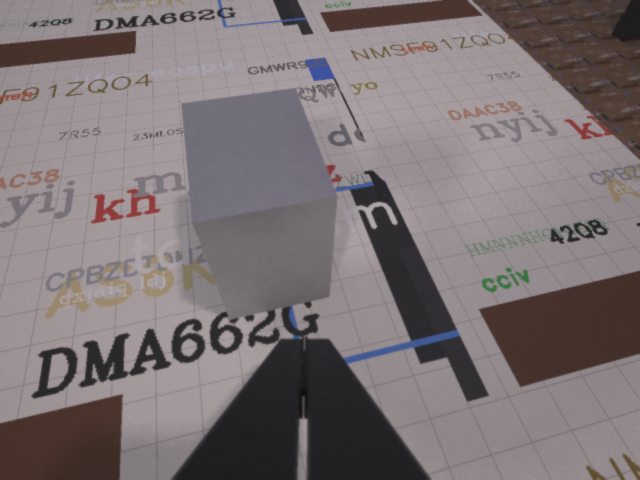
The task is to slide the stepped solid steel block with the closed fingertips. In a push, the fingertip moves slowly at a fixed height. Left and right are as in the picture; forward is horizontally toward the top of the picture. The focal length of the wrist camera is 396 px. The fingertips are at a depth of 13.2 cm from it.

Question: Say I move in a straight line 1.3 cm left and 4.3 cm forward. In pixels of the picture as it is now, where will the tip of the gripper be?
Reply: (274, 244)

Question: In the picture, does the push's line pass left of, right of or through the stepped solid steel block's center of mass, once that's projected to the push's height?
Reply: Through it

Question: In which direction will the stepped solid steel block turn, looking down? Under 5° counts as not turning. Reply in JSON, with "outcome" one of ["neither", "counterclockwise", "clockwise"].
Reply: {"outcome": "neither"}

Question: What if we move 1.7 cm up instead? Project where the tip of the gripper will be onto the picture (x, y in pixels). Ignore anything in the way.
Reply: (304, 327)

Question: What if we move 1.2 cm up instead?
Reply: (304, 333)

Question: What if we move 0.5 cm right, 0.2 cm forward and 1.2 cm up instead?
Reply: (320, 329)

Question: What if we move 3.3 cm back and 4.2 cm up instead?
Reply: (298, 428)

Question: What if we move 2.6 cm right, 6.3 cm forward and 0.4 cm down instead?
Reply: (366, 212)

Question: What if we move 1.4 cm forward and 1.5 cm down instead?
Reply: (306, 327)
